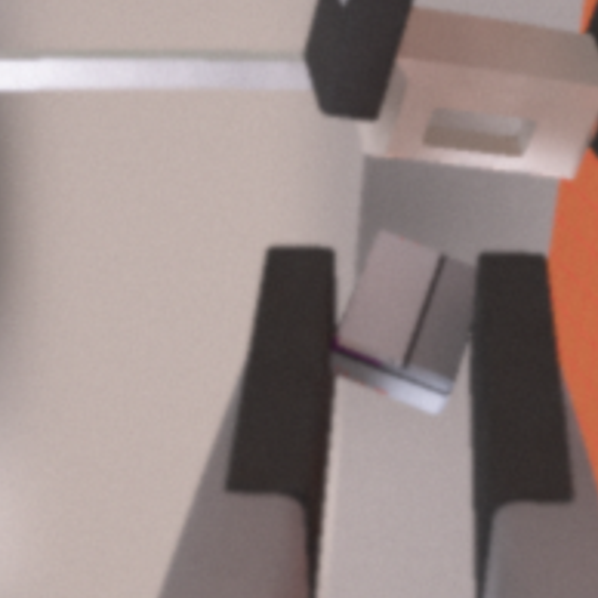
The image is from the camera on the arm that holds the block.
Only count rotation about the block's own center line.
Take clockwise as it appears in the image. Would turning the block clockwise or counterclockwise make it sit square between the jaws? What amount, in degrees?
counterclockwise, 15°
